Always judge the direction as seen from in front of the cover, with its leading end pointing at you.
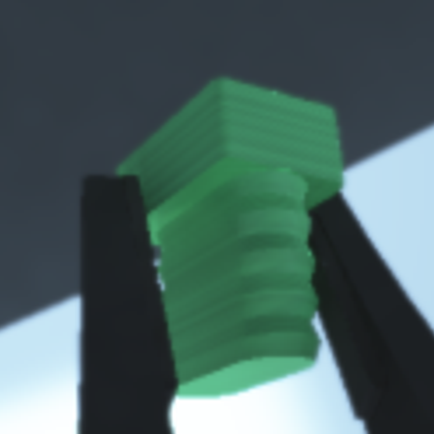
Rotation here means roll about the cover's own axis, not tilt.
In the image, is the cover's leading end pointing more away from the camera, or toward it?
away
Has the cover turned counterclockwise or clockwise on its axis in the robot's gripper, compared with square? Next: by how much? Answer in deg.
counterclockwise, 19°
